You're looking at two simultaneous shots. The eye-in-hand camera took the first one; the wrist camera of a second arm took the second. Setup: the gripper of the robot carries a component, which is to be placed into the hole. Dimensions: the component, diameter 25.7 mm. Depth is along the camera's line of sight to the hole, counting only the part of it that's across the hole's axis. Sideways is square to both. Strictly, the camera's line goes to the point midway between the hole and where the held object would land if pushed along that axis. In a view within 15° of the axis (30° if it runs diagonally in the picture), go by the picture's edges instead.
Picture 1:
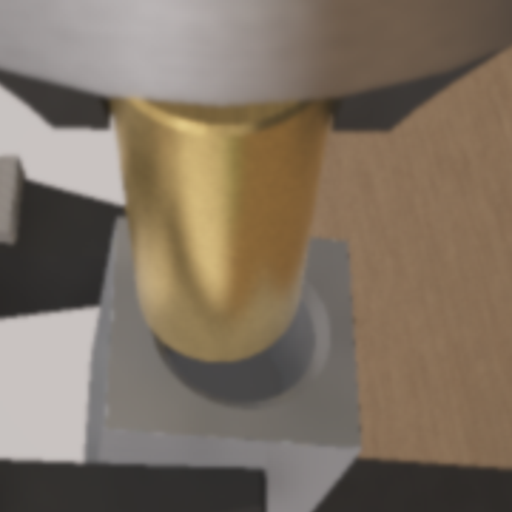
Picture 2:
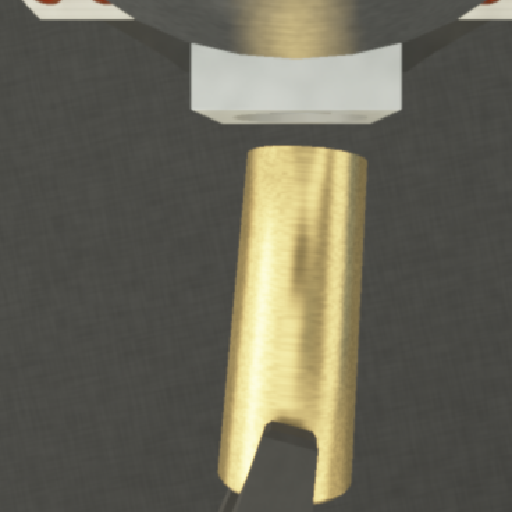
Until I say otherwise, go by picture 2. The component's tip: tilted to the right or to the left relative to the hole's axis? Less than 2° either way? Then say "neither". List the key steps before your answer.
Tip at (307,158)
50 mm back along its center line: (289,406)
If it were straight, that would be at (307,392)
The difference has a component of 17.5 px to the left
At about 4.85 px/mm, that's 17.5 / 4.85 = 3.6 mm
Its rear end leans asin(3.6 / 50) = 4° that way, so its tip points to the right
Final answer: Right
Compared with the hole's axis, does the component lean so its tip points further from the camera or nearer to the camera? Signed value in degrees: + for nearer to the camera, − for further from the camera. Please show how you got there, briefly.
Tip at (307,158)
50 mm back along its center line: (289,406)
If it were straight, that would be at (307,392)
The difference has a component of 19.6 px nearer to the camera
At about 2.18 px/mm, that's 19.6 / 2.18 = 9.0 mm
Its rear end leans asin(9.0 / 50) = 10° that way, so its tip points further from the camera
Final answer: -10
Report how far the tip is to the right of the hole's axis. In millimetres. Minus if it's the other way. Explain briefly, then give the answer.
Tip at (307,158), hole at (300,118)
Gap along the axis ≈ 9.2 mm
Pushed straight in, it lands at (307,116)
Its miss has a component of 7.2 px to the right
Scale that way ≈ 4.53 px/mm
Offset = 7.2 / 4.53 = 1.6 mm
Final answer: 1.6
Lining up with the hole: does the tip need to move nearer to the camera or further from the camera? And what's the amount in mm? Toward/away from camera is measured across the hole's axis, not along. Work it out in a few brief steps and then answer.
Picture 2: tip at (307,158), hole at (300,118)
Picture 1: tip at (219,286), hole at (241,324)
Let g be the gap along the axis, d the offset away from picture 2's camera, and s the offset to the right in picture 2
s ≈ 1.6 mm
In picture 2 it looks 8.7 mm out along the axis: 1.0 g + 0.07 d = 8.7
In picture 1 it looks -5.7 mm across the axis (right is positive): 0.93 d - 0.37 s = -5.7
Solving: g = 9.1 mm, d = -5.5 mm
Final answer: Further, 5.5 mm
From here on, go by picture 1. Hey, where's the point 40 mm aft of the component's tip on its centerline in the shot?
(220,147)
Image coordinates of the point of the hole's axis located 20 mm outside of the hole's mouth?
(268,262)
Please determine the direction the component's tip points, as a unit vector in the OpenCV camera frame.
[0.01, 0.44, 0.90]
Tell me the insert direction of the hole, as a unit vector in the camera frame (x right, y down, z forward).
[-0.17, 0.49, 0.85]
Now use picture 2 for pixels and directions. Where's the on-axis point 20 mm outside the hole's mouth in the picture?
(300,206)
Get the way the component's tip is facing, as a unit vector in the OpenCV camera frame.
[0.07, -0.98, 0.19]
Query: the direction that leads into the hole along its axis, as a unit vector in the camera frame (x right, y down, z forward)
[0.00, -1.00, 0.01]
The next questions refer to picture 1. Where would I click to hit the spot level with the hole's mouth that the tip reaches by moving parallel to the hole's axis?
(208,313)
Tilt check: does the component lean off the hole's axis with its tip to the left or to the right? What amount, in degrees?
Right, 8°
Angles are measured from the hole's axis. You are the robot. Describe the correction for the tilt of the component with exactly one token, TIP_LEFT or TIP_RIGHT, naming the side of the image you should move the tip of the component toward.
TIP_LEFT
